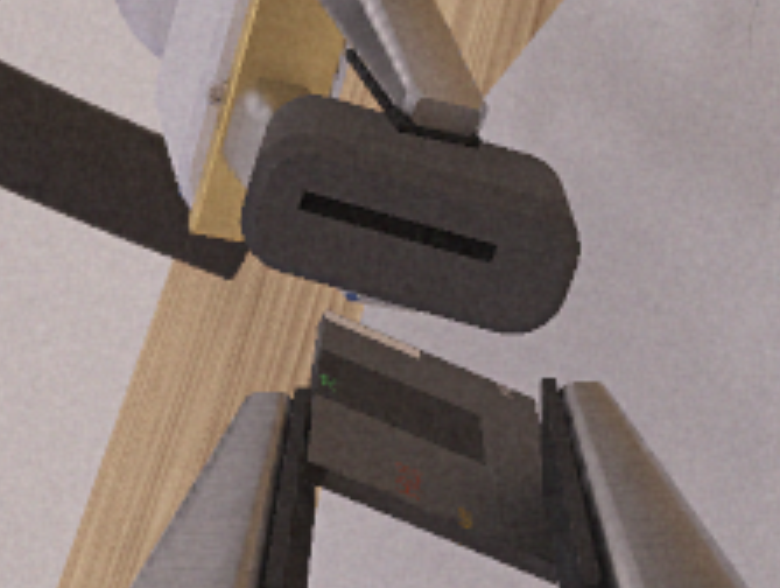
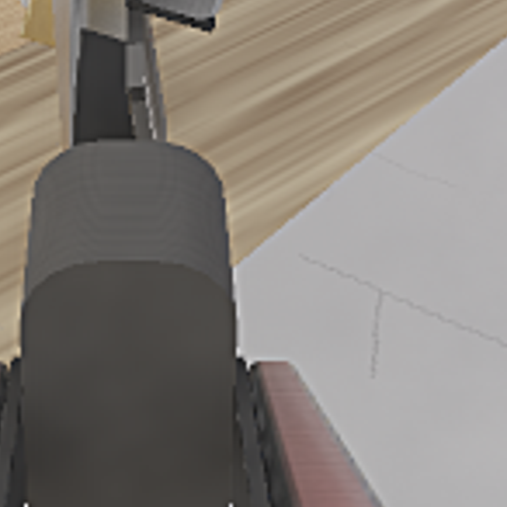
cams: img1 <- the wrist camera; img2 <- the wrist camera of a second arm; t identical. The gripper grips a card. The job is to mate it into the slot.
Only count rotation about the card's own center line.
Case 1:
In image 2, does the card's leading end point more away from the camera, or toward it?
Toward
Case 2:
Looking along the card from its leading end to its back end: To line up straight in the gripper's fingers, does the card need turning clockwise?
Yes
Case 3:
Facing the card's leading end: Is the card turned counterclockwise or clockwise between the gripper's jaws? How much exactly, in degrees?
27 degrees counterclockwise
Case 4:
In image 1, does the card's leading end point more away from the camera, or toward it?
Away
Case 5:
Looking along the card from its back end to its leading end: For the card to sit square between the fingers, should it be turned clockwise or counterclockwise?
Counterclockwise
